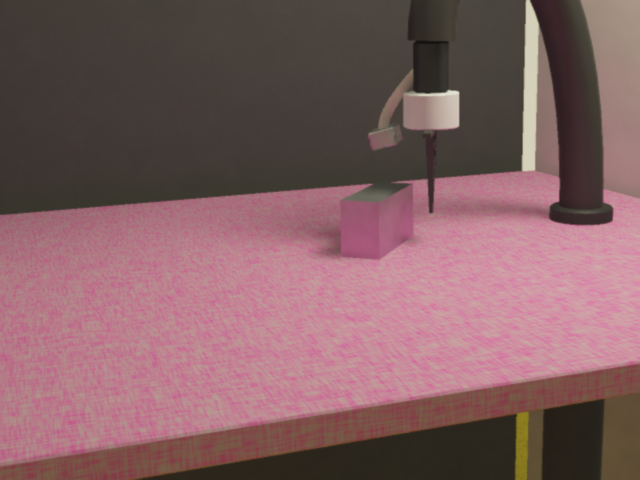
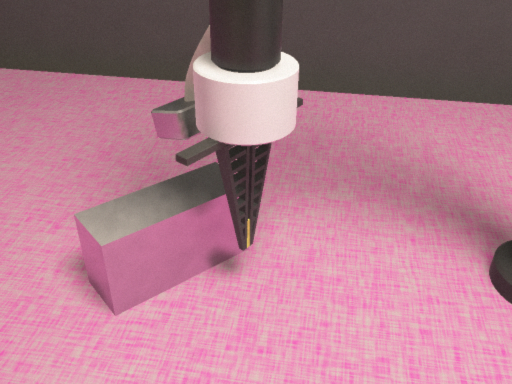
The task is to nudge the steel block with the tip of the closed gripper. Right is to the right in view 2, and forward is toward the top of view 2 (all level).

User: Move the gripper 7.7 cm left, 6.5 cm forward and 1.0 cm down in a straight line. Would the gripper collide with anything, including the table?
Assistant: Yes
